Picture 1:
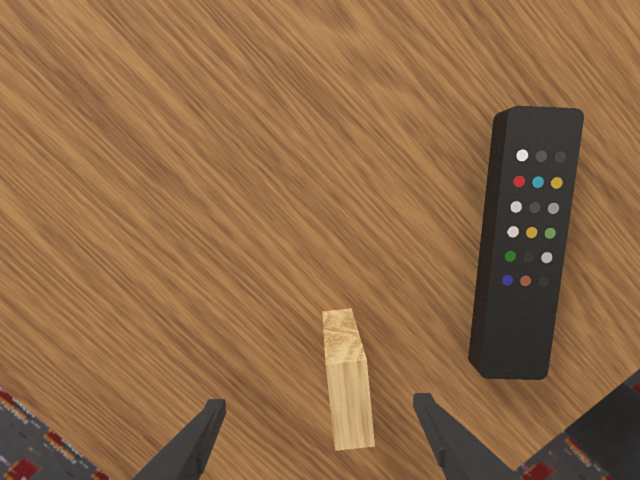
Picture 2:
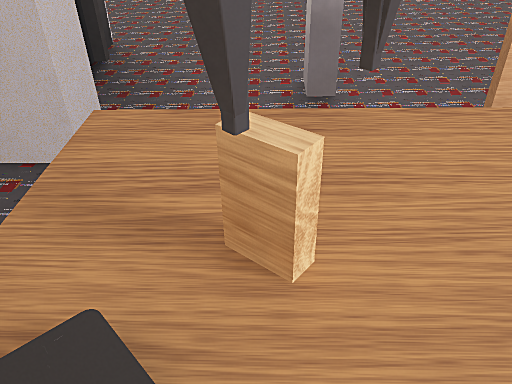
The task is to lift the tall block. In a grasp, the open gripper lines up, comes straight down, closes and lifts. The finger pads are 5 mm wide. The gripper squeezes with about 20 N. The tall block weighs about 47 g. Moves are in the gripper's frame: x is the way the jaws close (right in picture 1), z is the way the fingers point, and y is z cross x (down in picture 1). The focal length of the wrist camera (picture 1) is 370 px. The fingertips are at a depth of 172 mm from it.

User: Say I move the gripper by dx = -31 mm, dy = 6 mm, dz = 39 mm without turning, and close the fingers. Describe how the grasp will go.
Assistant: A finger hits the tall block on the way in.
